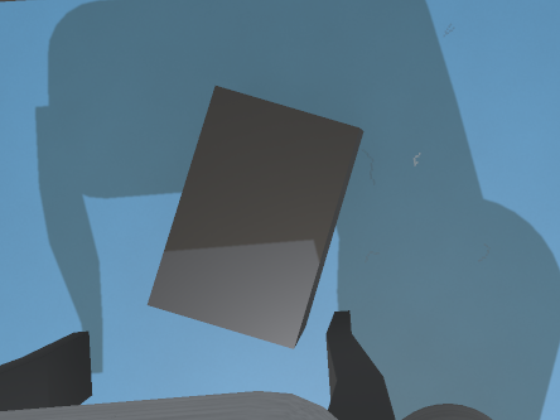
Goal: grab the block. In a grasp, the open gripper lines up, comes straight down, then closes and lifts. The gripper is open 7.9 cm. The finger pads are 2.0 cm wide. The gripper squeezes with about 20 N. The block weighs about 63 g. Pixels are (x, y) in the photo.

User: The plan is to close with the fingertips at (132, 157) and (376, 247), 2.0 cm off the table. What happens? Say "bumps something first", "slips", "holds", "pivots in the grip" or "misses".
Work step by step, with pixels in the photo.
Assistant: Way in: clear.
The fingers overlap it by 0.3 cm from their tips.
Width at the pads: 4.5 cm
Once gripped, the pads press on it head-on.
Weight: about 63 g
Center of mass: (262, 212), 0.4 cm horizontally from the middle of where it's gripped
The pads can hold that.
Answer: holds
